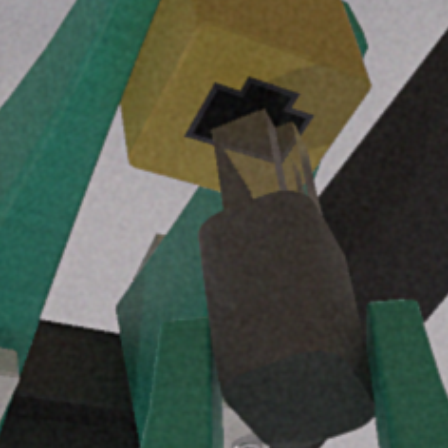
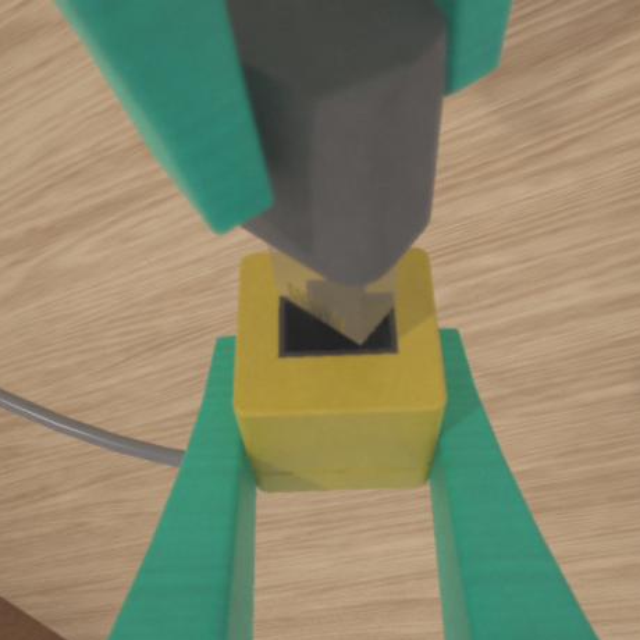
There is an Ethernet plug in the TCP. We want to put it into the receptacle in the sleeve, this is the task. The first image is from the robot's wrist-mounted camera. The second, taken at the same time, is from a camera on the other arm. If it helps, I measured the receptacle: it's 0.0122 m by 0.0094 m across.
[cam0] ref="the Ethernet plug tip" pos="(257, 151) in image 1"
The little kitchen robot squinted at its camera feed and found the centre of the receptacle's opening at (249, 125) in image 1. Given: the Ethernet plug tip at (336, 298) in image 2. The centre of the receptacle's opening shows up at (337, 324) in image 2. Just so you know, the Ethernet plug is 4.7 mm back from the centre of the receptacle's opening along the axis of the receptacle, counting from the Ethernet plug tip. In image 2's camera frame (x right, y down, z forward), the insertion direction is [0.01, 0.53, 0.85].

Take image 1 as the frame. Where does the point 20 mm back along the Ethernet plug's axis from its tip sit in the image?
(280, 282)
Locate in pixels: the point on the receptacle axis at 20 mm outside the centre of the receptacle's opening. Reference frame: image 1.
(279, 246)
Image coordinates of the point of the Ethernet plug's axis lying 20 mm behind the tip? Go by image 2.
(326, 173)
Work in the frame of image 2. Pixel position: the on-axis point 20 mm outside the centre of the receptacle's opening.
(332, 204)
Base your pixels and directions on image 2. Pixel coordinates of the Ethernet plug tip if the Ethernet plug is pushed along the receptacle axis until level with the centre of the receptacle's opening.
(337, 322)
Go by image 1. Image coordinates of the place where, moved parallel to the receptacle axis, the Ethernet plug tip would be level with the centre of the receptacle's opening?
(250, 124)
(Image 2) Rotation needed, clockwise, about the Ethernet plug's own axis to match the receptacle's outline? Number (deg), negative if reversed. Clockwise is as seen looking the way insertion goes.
-39.0
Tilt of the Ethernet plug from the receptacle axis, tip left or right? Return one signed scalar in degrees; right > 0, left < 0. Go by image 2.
1.5
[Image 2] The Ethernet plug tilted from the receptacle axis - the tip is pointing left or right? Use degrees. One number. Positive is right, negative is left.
1.5
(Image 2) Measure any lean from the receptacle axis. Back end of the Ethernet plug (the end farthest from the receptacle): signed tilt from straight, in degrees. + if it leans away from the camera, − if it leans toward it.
-2.6°
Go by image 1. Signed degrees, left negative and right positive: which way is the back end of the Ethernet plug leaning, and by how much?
-2.8°
